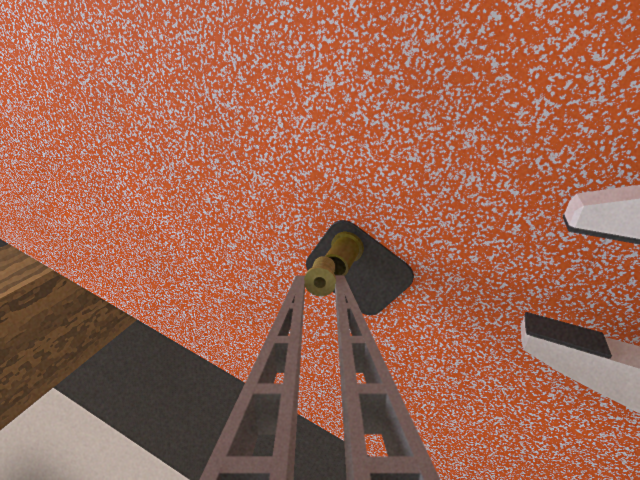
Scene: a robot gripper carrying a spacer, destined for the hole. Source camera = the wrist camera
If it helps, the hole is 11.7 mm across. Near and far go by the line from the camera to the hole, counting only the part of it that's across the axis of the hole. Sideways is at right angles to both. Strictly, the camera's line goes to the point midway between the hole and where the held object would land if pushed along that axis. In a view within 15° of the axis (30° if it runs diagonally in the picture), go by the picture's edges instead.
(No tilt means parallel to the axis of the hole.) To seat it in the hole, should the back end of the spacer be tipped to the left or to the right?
left

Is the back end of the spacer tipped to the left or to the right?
right

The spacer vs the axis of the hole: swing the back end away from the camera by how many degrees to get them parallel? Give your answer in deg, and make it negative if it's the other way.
15
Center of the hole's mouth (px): (335, 266)
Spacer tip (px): (324, 266)
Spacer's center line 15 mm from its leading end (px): (320, 280)
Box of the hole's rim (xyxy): [324, 256, 345, 275]
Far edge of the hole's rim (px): (330, 273)
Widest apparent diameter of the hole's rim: 23 px
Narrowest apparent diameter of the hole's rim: 17 px
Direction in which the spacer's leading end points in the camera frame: [0.14, -0.37, 0.92]
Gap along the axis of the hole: 2.5 mm
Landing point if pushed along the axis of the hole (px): (326, 263)
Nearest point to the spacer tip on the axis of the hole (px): (333, 268)
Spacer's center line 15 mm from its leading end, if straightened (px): (312, 283)
